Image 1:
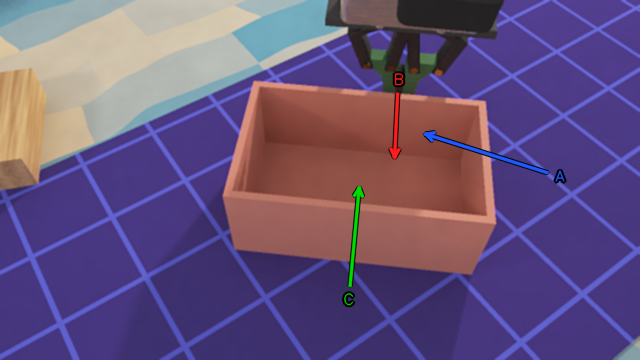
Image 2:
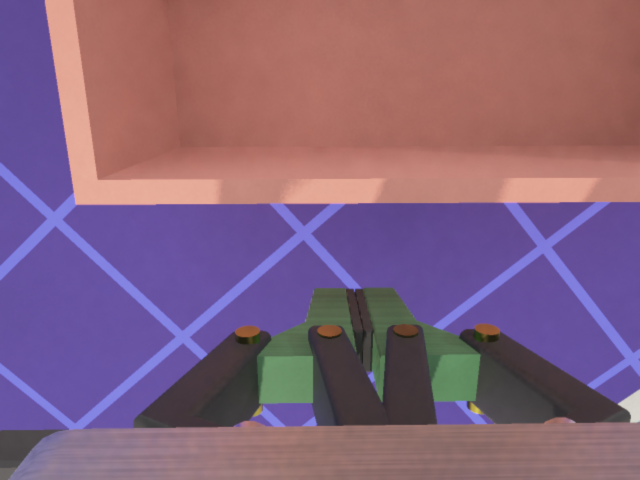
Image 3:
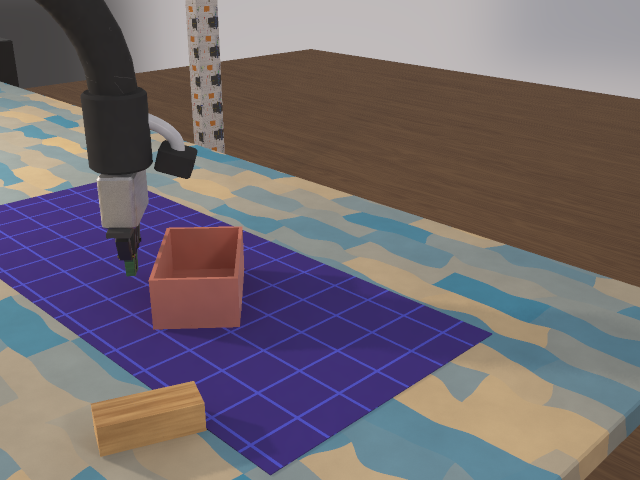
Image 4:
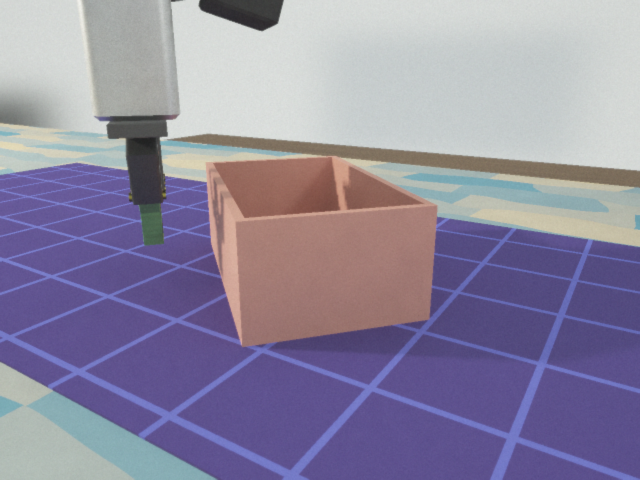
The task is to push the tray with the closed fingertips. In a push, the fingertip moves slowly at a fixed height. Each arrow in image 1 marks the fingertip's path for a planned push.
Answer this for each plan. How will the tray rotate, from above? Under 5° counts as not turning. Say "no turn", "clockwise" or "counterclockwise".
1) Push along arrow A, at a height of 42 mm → counterclockwise
